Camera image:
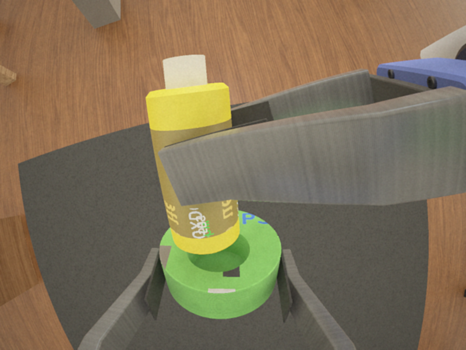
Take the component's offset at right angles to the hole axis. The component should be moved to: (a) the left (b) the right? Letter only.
b
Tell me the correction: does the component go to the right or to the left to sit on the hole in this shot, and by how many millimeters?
To the right, 5.7 millimeters
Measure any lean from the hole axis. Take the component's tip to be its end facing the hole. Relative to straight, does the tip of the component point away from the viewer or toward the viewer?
toward
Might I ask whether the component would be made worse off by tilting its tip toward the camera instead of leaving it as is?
Yes
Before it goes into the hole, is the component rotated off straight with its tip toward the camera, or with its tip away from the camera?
It's rotated with its tip toward the camera.
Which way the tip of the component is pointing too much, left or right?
It points too much to the right.
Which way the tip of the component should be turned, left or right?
It should be turned to the left.
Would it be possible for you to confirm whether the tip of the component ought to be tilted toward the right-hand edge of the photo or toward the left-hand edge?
It ought to be tilted toward the left-hand edge.
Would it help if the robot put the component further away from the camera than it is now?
Yes
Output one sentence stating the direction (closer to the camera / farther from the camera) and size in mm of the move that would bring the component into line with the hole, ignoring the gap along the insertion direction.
Move it 6.2 mm farther from the camera.
